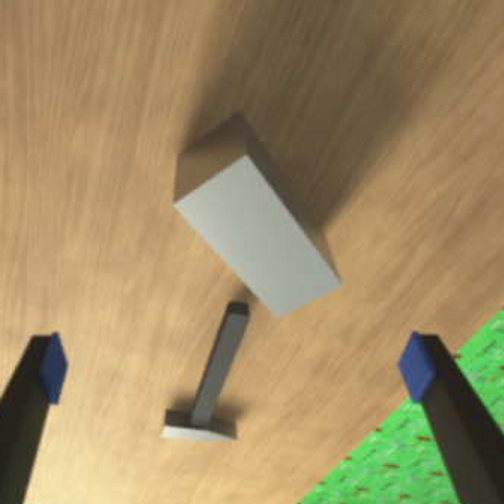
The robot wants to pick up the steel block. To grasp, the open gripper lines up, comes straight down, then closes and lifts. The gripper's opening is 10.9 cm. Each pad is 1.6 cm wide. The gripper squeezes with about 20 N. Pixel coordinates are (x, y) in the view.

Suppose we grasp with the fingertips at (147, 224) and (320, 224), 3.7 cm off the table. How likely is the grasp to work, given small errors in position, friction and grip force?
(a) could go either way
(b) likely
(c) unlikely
c
